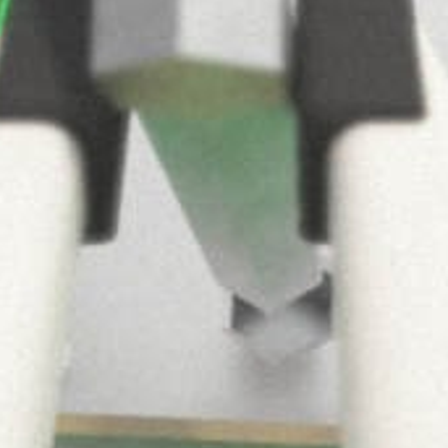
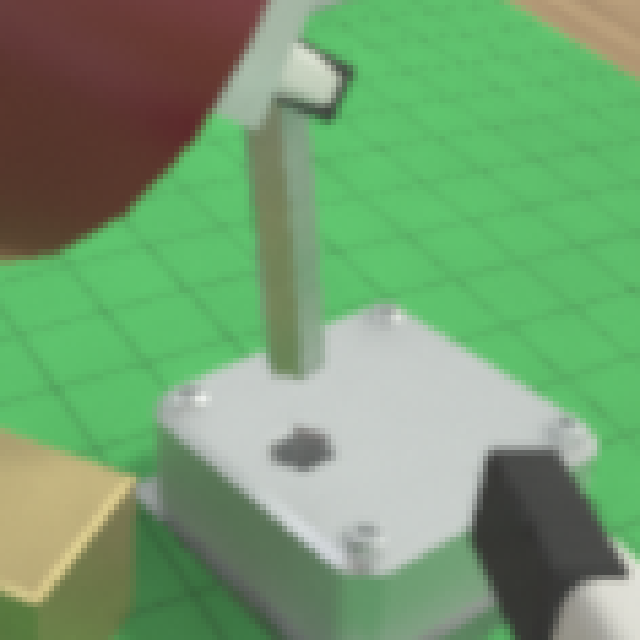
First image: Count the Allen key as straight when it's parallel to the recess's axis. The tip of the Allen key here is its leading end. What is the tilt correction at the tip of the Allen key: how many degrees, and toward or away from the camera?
4.7° toward the camera
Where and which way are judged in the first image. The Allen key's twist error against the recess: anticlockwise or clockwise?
The twist error is anticlockwise.
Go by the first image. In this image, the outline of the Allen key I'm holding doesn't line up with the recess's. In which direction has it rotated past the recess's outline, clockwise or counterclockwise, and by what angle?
Counterclockwise, 2.9°.
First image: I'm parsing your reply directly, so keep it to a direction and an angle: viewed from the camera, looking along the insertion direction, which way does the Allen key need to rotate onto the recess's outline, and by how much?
clockwise 2.9°
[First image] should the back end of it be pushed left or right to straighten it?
right
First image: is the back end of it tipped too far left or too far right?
left
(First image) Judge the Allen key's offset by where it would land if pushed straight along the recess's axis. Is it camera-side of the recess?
Yes.
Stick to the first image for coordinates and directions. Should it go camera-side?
No.
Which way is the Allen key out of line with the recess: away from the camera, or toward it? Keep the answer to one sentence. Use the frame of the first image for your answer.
It is out of line toward the camera.
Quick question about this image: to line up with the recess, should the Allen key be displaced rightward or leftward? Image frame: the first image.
It should be displaced rightward.
